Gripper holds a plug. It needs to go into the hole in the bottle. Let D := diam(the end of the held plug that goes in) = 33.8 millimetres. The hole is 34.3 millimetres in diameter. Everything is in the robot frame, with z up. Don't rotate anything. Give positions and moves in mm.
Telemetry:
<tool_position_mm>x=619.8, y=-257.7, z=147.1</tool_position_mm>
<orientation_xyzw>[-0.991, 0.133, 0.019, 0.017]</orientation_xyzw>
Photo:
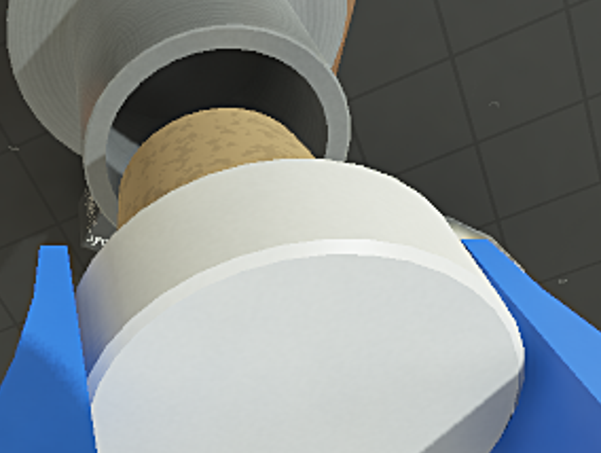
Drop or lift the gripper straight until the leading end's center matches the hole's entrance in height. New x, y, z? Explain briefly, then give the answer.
Now at x=619.8, y=-257.7, z=147.1
Move by x=0.0, y=0.0, z=-11.4
x: 619.8 + 0.0 = 619.8
y: -257.7 + 0.0 = -257.7
z: 147.1 - 11.4 = 135.7
Answer: x=619.8, y=-257.7, z=135.7

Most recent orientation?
[-0.991, 0.133, 0.019, 0.017]

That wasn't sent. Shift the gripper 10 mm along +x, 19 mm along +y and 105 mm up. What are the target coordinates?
x=629.8, y=-238.7, z=252.1
